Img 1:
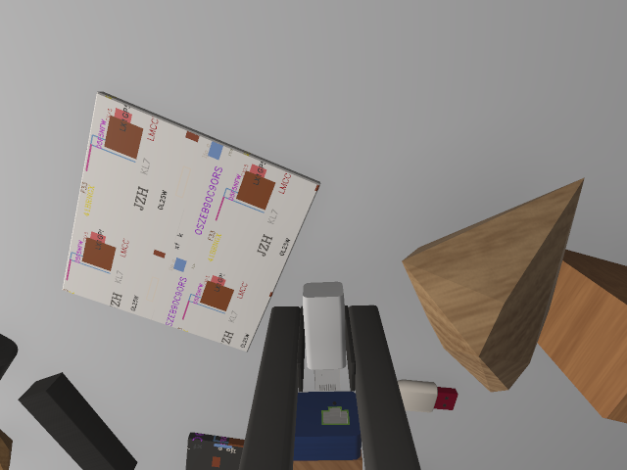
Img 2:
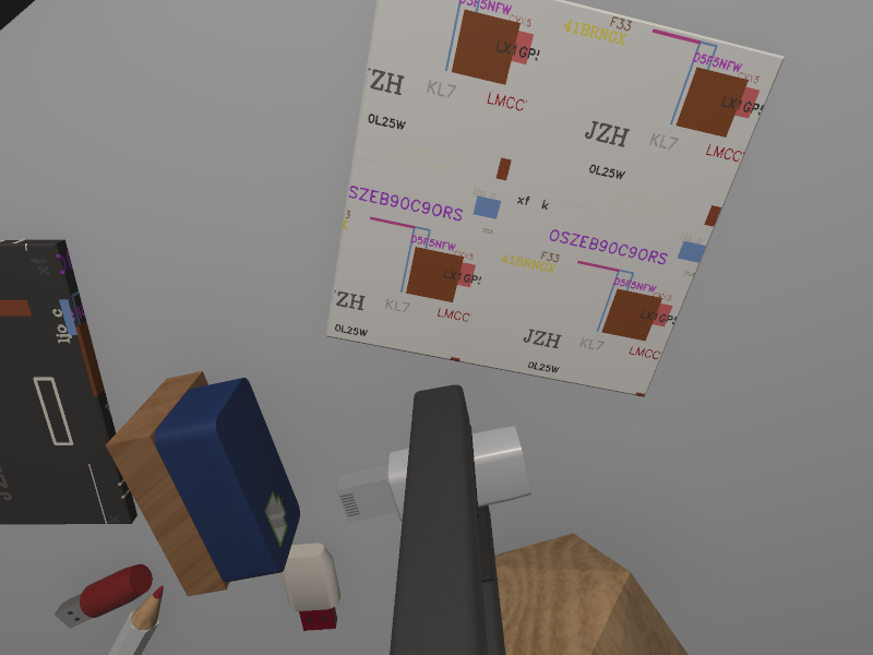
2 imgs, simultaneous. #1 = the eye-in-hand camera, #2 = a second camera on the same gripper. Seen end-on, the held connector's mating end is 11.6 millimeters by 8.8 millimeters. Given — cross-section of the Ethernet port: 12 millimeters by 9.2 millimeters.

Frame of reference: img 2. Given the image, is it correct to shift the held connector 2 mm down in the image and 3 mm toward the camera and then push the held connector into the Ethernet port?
No. That move goes the wrong way. Shift the held connector 2 mm down in the image and 3 mm away from the camera. Then push it straight in.
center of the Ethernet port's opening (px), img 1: (335, 417)
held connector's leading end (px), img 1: (327, 386)
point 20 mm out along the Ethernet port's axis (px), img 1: (334, 386)
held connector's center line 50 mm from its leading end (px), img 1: (323, 292)
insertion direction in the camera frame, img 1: [0.04, 0.93, 0.37]
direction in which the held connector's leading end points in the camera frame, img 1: [0.05, 0.94, 0.35]
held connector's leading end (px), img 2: (343, 498)
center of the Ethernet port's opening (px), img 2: (276, 519)
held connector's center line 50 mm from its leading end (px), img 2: (516, 461)
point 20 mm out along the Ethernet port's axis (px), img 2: (342, 506)
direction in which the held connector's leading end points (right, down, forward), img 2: [-0.97, 0.23, 0.06]
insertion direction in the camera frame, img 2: [-0.98, 0.21, 0.08]
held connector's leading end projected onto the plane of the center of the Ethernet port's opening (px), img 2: (271, 512)
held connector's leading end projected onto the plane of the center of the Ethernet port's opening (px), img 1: (328, 419)
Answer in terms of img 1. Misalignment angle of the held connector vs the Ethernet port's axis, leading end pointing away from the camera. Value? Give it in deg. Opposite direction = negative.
-1
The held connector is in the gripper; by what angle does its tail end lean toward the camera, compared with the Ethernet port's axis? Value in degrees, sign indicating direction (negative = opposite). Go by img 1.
-1
